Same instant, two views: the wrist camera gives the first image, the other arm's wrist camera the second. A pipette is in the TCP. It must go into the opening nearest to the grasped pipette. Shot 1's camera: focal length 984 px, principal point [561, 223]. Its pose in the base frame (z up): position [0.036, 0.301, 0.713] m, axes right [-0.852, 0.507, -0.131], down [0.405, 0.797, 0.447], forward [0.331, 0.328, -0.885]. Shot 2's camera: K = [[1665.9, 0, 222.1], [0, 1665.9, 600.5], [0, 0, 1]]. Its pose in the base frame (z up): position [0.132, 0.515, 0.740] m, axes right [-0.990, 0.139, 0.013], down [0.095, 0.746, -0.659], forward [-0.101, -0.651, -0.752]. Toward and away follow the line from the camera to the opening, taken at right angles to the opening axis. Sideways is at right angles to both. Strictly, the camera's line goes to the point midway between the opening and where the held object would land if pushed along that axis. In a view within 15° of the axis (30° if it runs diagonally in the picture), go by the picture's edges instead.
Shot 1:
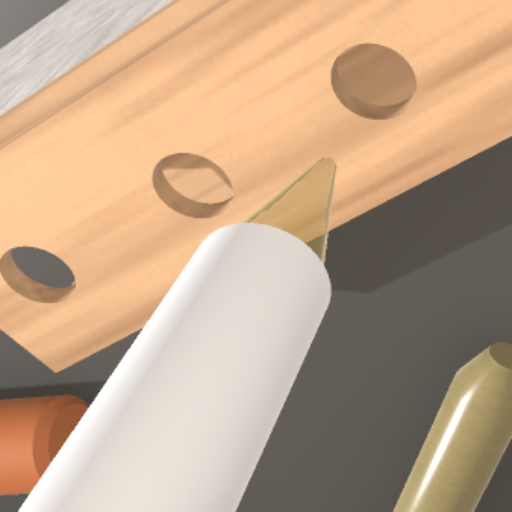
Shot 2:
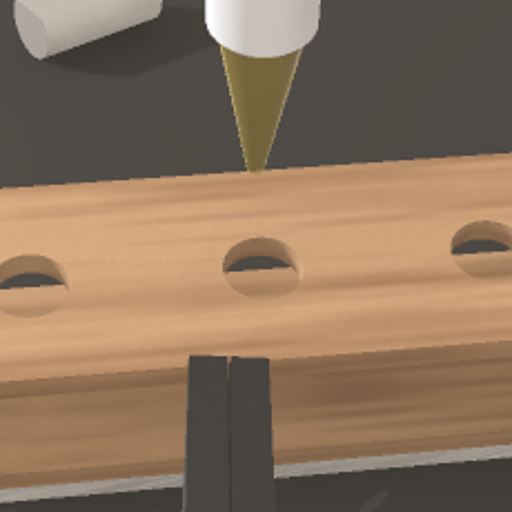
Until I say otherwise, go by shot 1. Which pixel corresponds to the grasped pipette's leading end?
[327, 165]
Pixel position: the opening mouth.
[373, 82]
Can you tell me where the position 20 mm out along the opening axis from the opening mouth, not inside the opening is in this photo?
[344, 160]
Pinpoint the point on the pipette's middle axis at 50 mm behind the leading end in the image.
[157, 469]
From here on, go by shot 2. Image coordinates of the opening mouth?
[263, 268]
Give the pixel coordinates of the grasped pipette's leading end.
[255, 168]
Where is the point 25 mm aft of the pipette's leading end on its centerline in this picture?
[262, 14]
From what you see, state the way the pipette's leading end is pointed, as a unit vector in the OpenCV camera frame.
[-0.02, 0.56, 0.82]
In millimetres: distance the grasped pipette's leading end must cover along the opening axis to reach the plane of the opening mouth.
20 mm
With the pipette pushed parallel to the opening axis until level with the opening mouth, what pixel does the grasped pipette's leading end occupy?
[247, 266]
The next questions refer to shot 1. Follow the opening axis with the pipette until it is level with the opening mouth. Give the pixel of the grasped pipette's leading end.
[358, 86]
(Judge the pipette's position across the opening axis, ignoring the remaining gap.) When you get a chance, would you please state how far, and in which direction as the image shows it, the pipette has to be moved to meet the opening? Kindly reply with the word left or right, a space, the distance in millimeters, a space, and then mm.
right 2 mm
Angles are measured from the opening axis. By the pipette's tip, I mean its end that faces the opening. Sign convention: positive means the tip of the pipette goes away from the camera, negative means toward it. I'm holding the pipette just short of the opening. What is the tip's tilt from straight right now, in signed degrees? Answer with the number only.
2
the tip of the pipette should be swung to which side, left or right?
left
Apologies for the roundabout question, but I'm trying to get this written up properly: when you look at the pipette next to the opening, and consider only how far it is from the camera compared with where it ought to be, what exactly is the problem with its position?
It's too far from the camera
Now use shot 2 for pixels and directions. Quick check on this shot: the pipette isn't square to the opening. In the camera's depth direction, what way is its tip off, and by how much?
Toward the camera, 4°
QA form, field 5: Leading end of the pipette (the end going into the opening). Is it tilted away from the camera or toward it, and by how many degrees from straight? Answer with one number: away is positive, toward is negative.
-4°
